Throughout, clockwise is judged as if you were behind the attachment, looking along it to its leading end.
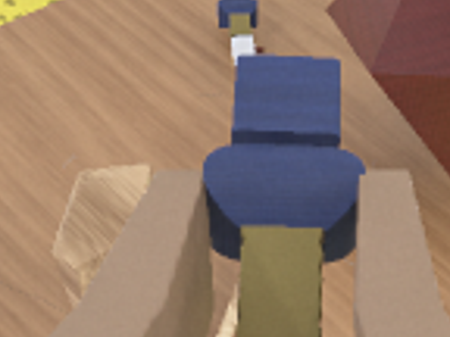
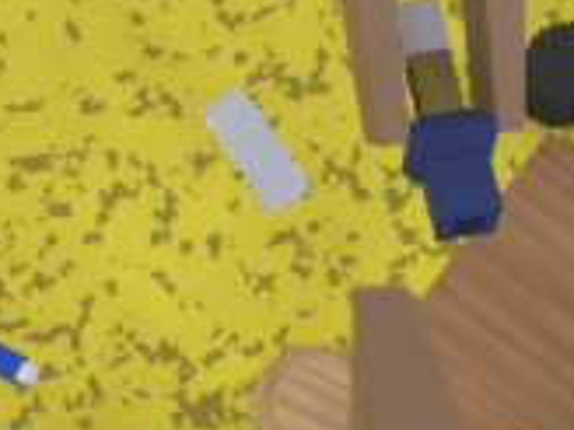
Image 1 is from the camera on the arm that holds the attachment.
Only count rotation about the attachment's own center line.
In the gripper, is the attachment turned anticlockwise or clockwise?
Clockwise

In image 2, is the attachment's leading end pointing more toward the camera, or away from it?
Toward

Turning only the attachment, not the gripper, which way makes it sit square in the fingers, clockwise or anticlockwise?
Anticlockwise
